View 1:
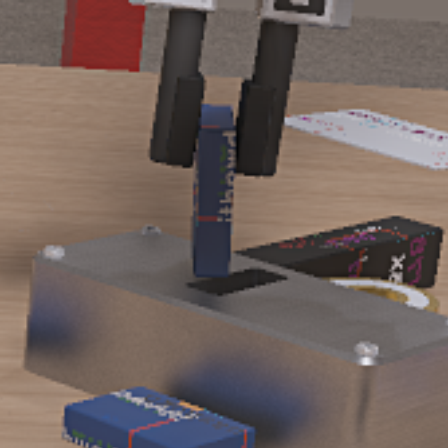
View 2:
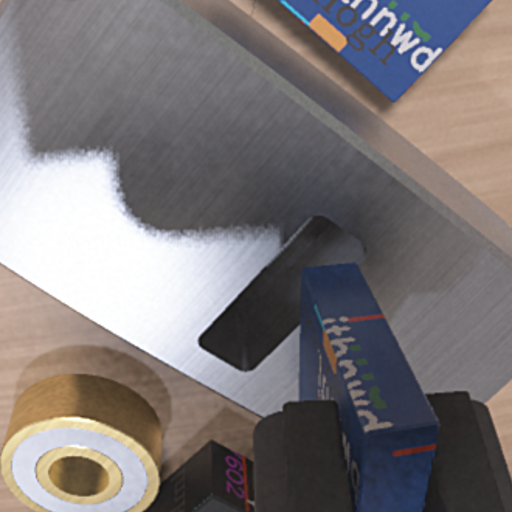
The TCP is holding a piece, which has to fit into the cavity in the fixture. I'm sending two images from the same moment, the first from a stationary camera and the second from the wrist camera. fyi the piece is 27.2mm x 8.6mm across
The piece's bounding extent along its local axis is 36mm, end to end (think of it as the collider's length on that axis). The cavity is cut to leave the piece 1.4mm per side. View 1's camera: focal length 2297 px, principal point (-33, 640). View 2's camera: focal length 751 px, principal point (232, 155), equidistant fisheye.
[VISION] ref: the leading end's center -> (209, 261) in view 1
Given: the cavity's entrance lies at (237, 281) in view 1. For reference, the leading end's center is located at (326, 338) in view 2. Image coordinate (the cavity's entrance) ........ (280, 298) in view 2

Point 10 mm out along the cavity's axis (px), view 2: (286, 337)
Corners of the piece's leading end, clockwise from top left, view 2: (300, 266), (357, 261), (348, 400), (297, 407)
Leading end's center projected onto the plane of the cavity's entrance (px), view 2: (323, 328)
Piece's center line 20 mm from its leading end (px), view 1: (213, 182)
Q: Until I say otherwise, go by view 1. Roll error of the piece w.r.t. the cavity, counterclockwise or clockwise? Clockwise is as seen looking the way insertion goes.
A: Counterclockwise
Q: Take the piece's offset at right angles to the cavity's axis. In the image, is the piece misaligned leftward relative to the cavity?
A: Yes
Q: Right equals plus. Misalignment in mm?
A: -7.4 mm
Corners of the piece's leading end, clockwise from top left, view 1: (191, 245), (225, 246), (229, 277), (193, 277)
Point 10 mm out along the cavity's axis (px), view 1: (242, 241)
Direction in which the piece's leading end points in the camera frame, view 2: [-0.12, -0.37, 0.92]
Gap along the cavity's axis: 2.8 mm
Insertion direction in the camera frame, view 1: [-0.07, 0.91, 0.42]
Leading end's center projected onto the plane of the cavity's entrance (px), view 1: (208, 272)
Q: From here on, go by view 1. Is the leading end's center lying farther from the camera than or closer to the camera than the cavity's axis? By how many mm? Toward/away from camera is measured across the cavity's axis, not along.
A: 5.7 mm farther
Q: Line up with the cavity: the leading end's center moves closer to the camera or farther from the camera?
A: Closer
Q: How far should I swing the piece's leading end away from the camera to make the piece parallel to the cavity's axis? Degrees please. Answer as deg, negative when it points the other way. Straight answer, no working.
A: -1.7
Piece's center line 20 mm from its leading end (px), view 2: (358, 422)
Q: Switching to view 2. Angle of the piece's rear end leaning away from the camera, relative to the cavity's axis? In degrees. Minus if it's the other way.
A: -0.6
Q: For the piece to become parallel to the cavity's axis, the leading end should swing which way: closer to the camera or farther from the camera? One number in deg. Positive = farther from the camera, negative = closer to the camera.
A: -0.6
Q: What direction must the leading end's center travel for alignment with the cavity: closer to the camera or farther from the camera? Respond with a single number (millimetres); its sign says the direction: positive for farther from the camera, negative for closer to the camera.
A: -7.3
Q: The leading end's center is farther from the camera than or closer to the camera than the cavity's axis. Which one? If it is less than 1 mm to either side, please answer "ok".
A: Farther
